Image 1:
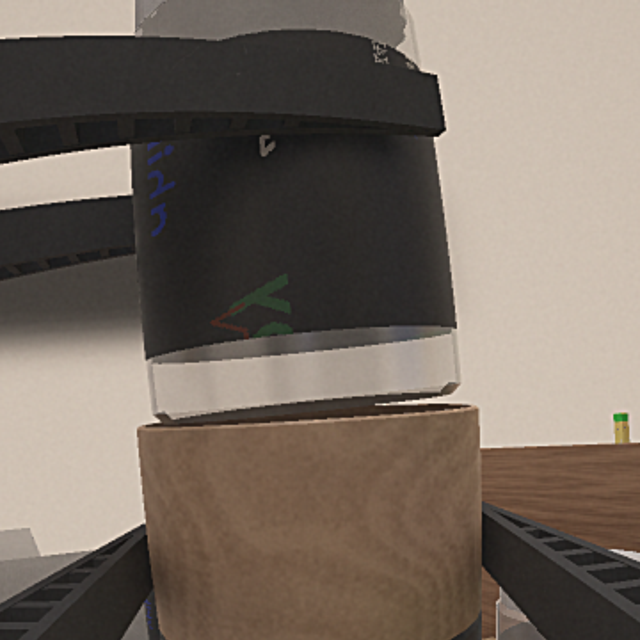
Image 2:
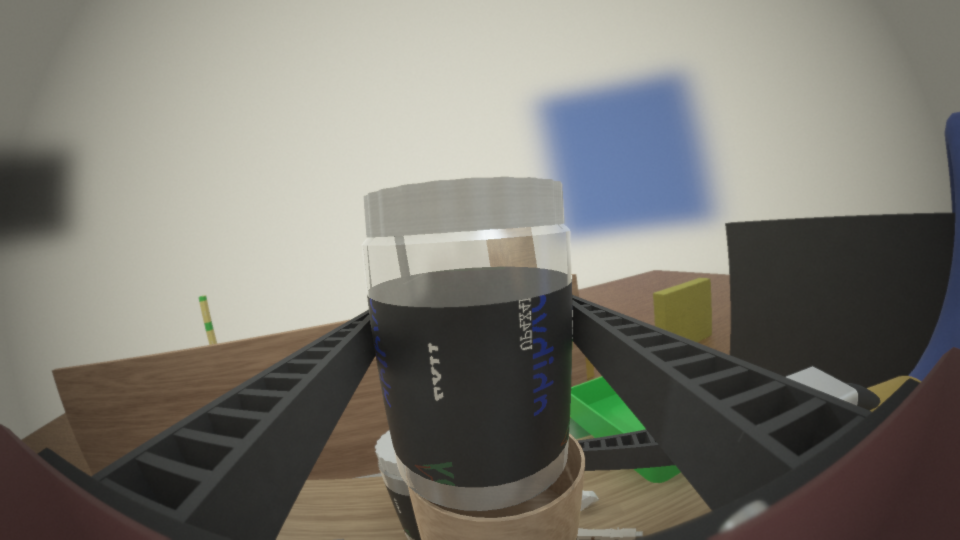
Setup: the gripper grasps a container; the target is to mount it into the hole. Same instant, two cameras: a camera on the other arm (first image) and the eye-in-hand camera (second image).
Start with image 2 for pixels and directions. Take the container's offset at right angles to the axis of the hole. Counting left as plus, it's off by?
4 mm
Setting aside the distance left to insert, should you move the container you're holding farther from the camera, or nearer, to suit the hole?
Nearer
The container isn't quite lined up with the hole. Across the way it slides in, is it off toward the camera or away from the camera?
away
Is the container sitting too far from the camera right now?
Yes
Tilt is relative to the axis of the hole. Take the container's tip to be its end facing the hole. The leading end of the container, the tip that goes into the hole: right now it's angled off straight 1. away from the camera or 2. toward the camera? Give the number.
1
